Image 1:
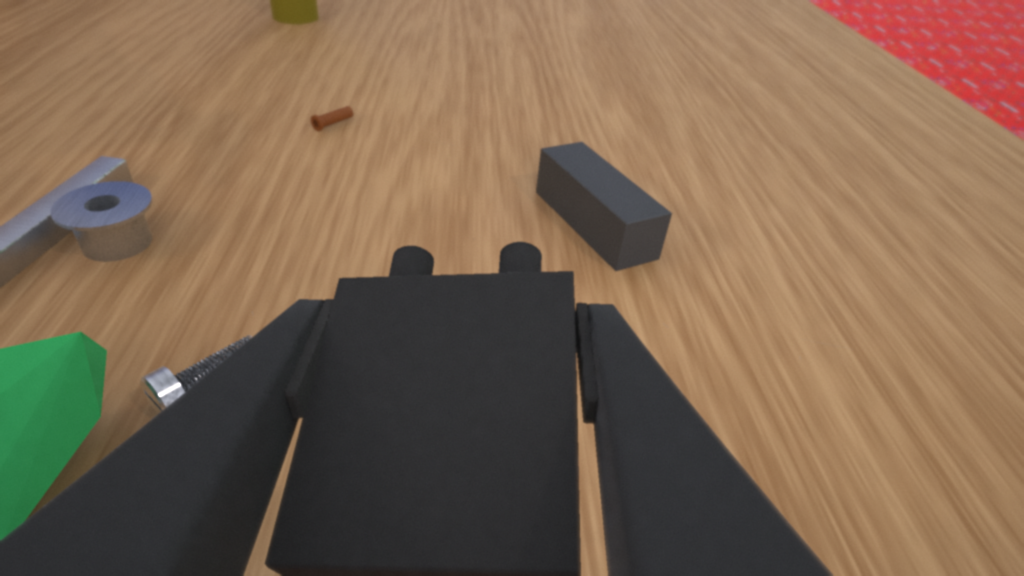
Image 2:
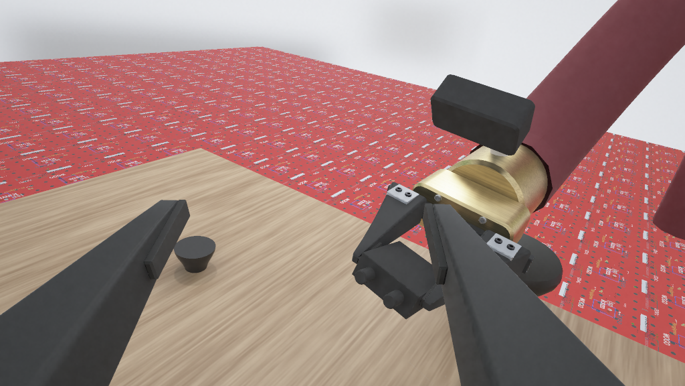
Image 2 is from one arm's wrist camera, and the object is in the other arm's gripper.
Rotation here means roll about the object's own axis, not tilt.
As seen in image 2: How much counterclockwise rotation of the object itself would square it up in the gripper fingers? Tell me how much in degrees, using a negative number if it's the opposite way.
6
